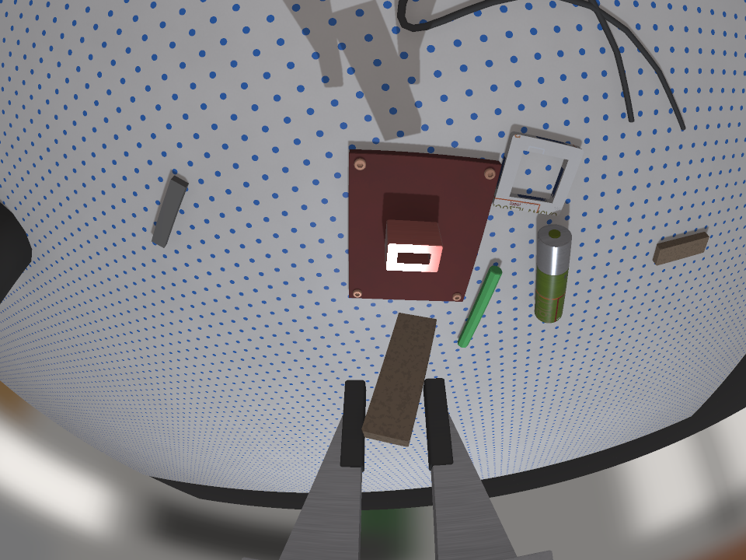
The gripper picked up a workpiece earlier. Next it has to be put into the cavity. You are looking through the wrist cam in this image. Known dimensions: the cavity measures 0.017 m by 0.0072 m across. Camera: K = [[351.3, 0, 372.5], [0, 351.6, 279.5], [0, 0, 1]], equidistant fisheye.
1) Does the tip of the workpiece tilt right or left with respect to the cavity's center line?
Right
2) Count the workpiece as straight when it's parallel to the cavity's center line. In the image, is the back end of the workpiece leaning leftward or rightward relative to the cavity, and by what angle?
Leftward, 14.8°
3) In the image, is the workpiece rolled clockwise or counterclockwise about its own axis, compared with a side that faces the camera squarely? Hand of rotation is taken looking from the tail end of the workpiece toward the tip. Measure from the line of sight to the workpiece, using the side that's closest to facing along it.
Counterclockwise
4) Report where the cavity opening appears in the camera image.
[413, 258]
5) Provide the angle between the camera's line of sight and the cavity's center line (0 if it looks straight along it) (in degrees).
40.4°
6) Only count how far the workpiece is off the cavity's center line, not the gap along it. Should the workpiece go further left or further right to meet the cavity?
right
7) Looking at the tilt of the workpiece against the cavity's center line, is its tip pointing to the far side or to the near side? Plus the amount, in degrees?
Far side, 2.8°
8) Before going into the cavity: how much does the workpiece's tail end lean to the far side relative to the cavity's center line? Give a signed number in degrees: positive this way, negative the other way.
-2.8
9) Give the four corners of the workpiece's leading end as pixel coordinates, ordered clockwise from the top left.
[400, 312], [435, 318], [434, 327], [399, 321]
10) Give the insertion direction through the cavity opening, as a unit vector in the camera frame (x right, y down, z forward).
[0.01, -0.69, 0.72]
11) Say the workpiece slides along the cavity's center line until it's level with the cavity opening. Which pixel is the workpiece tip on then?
[411, 258]
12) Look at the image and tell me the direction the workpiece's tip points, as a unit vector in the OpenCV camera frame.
[0.27, -0.66, 0.70]
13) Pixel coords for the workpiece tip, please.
[417, 320]
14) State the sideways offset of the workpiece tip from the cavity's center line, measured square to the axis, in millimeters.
1.4 mm
